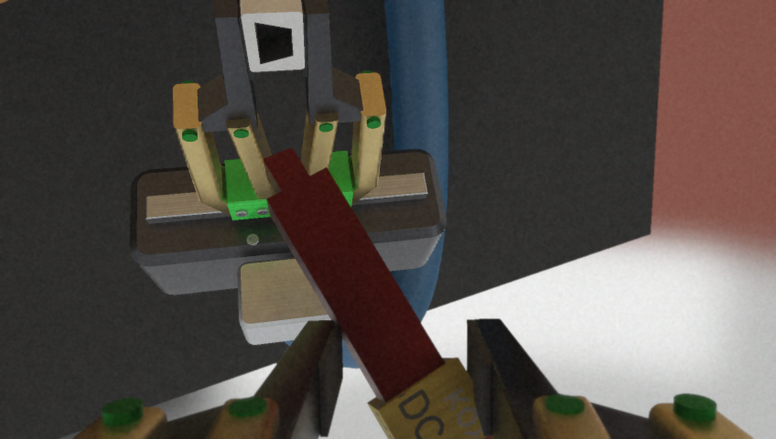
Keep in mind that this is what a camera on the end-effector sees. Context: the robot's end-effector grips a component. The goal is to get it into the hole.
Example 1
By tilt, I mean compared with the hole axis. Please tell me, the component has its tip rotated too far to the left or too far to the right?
Too far to the left.
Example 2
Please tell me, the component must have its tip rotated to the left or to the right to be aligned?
To the right.
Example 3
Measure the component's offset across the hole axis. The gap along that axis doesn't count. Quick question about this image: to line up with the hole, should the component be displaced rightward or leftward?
It should be displaced rightward.
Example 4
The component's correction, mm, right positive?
2 mm
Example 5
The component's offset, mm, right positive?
-2 mm
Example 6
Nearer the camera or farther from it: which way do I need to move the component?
Farther from it.
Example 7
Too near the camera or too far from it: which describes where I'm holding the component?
Too near the camera.
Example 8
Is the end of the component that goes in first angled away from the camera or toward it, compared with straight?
toward
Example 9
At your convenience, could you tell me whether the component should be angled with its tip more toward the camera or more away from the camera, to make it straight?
Away
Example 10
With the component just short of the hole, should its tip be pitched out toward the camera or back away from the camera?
Back away from the camera
